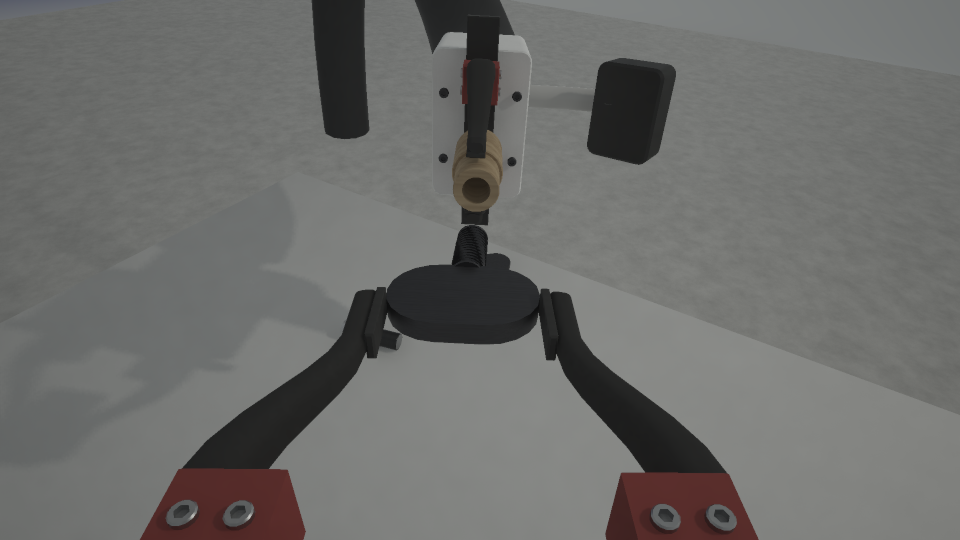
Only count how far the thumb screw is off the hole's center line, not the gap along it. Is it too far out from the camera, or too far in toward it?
Too far in toward the camera, 3 mm.
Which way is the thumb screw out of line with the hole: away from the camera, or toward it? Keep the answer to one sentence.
It is out of line toward the camera.
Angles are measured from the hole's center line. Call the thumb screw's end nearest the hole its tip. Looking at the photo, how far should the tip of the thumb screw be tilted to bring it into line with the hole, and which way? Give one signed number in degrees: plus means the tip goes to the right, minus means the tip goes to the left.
-2.2°
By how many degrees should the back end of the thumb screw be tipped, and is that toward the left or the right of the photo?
2.2°, toward the right.
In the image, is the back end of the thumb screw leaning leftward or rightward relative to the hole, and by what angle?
Leftward, 2.2°
